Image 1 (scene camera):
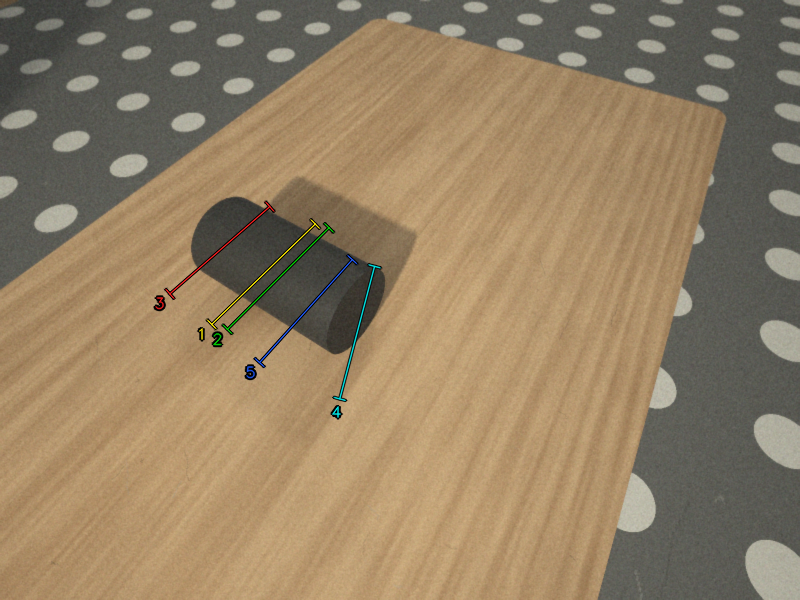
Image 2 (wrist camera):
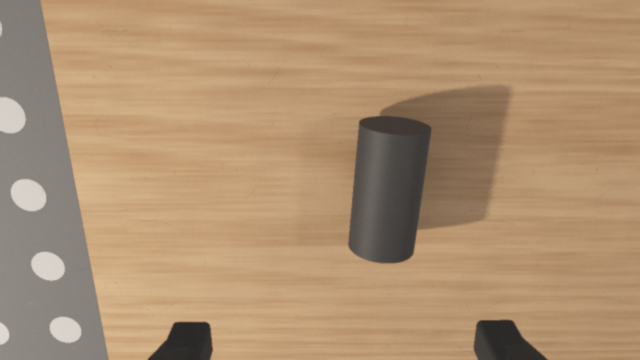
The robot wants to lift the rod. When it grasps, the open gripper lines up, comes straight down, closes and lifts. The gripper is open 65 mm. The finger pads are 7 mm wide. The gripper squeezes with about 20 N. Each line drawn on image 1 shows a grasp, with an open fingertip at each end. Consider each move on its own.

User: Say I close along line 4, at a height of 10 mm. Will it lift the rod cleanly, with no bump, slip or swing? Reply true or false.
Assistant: false

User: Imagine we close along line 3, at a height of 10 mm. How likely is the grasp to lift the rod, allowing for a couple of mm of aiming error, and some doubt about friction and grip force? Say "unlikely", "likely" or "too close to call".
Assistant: unlikely
